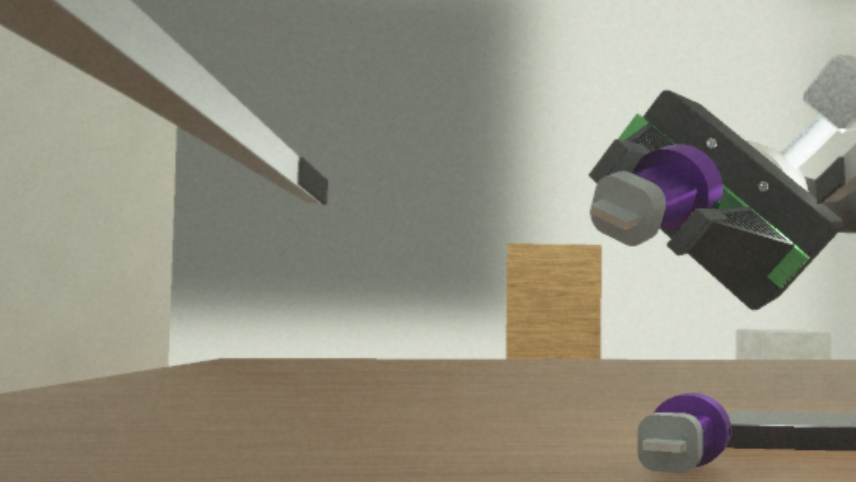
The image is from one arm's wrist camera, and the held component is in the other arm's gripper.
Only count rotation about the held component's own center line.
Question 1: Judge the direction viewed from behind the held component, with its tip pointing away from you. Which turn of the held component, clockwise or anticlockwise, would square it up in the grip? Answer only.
Anticlockwise
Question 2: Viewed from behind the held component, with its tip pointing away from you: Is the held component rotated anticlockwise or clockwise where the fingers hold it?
Clockwise
